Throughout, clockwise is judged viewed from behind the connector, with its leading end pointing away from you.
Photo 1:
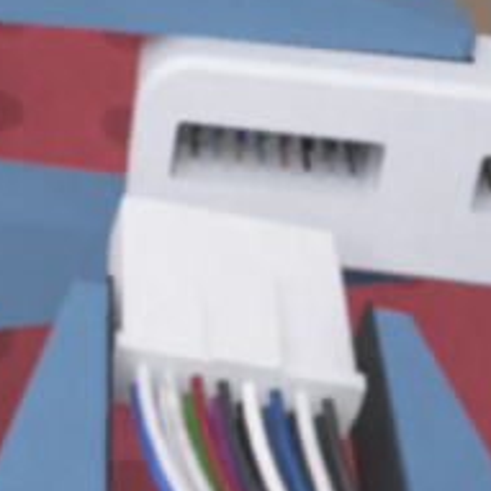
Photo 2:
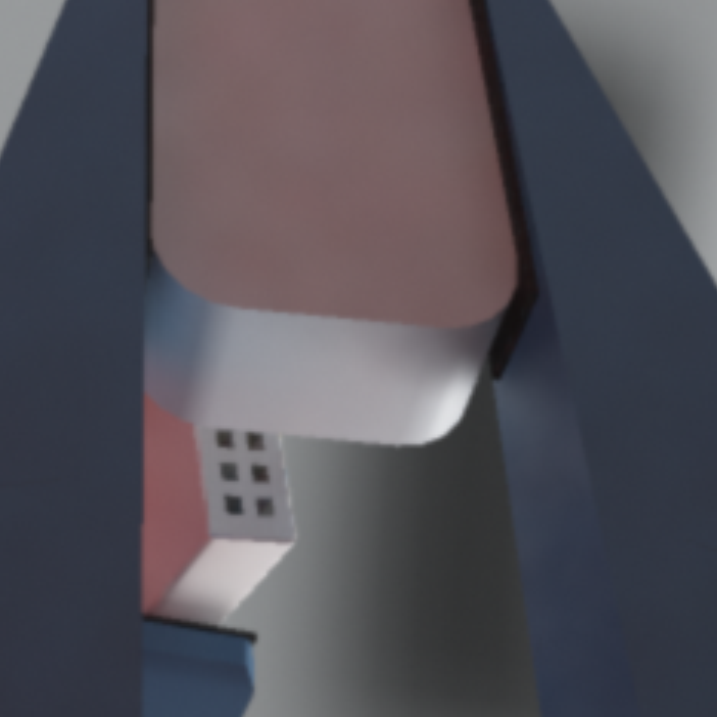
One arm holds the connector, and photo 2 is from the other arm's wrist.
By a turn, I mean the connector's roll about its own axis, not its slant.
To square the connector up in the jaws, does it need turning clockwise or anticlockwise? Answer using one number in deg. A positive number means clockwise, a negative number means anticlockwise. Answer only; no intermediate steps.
-6
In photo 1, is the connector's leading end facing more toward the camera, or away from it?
Away
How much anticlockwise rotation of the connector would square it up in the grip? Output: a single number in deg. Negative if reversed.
6
